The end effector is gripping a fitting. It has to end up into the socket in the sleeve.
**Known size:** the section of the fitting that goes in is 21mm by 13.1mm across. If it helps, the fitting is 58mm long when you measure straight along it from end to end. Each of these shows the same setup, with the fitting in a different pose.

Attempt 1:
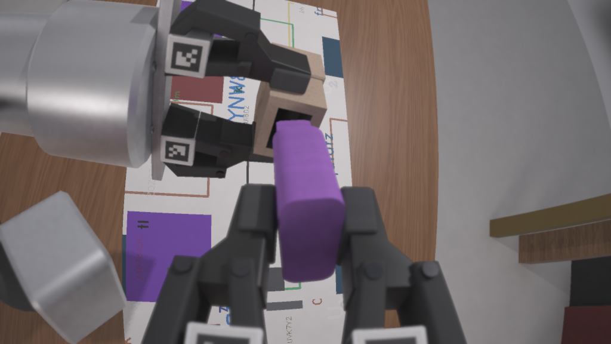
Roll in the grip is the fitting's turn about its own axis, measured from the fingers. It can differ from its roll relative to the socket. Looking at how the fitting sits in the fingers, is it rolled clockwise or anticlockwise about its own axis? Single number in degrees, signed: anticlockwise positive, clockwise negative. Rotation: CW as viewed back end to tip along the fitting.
0
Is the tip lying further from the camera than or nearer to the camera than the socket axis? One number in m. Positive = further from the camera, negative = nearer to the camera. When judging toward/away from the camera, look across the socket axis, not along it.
-0.0051
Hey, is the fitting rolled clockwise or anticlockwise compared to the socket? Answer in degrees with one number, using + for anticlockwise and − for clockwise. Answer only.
16
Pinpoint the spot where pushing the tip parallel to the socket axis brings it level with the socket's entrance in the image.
[291, 122]

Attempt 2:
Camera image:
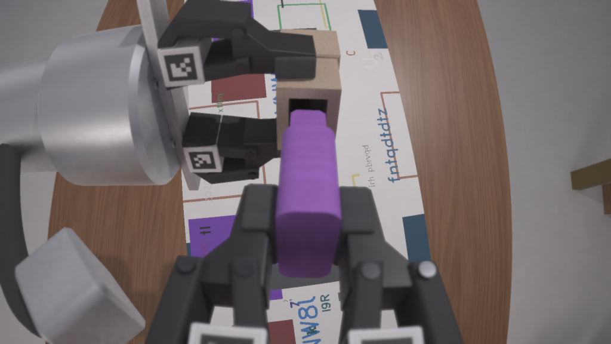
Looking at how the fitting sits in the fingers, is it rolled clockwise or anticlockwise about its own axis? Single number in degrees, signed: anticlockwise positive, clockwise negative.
0
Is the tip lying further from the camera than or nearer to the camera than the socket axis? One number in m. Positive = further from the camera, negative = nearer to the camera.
0.0000
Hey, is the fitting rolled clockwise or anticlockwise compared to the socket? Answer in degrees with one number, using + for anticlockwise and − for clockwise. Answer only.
0
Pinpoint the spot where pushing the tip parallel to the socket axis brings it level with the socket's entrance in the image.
[307, 121]

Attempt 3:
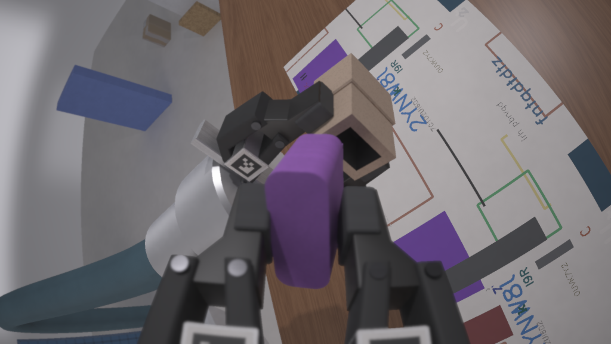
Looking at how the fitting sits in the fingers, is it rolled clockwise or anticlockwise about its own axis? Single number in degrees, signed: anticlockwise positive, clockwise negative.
5
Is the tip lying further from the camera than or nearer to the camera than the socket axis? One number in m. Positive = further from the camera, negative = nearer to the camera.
-0.0026
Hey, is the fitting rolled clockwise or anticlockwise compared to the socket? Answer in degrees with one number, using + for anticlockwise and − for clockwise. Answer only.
-38
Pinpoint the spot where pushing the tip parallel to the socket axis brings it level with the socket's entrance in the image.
[330, 145]

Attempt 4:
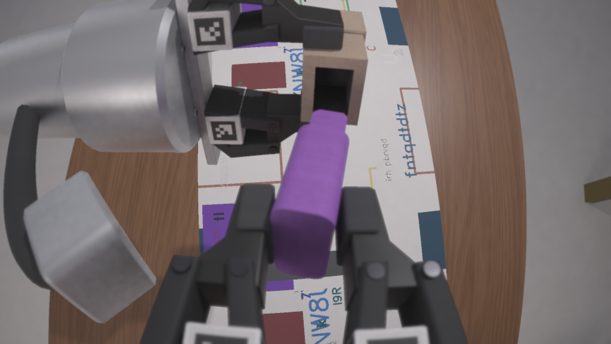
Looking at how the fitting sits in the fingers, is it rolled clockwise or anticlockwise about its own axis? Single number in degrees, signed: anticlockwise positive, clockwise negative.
0
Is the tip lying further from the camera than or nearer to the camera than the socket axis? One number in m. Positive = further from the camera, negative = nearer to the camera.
0.0093
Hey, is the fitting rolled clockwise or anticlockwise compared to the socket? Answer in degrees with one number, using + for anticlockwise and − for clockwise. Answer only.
0
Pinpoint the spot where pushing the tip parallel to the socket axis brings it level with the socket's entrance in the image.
[330, 110]

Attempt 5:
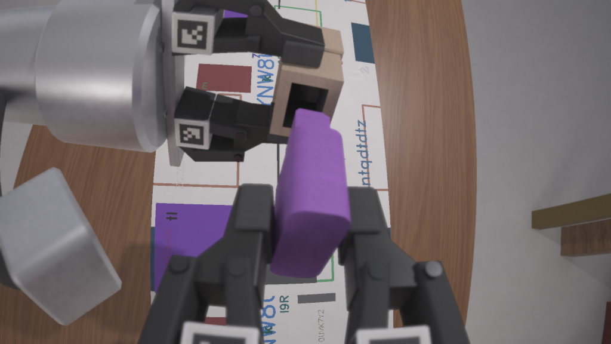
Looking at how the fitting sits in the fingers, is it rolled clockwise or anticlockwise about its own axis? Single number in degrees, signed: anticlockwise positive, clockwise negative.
-11
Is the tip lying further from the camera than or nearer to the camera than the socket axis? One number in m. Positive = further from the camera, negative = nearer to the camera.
0.0026
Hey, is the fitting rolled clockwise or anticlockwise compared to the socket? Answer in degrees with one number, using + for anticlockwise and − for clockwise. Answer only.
-1
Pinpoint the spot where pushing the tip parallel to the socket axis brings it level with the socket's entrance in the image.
[306, 113]
